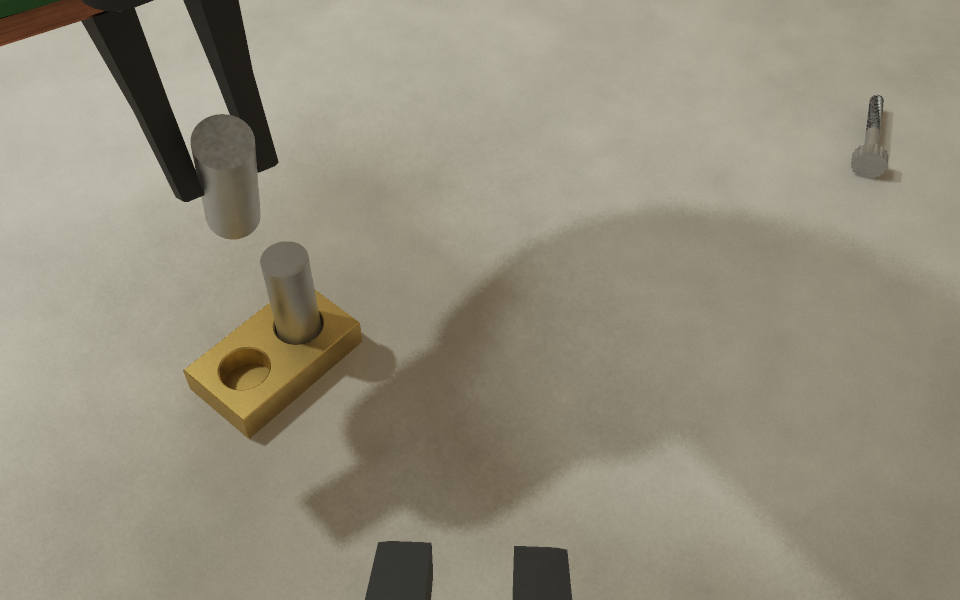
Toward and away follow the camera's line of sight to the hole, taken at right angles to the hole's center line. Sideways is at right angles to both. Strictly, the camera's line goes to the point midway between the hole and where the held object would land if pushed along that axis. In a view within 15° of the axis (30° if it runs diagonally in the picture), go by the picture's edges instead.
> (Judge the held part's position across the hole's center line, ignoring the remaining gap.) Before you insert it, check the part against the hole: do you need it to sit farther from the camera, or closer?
Closer
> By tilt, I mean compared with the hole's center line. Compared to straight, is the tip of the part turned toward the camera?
No
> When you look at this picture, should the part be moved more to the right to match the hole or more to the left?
left
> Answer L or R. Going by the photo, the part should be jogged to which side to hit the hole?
L
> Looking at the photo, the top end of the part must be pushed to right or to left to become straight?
left
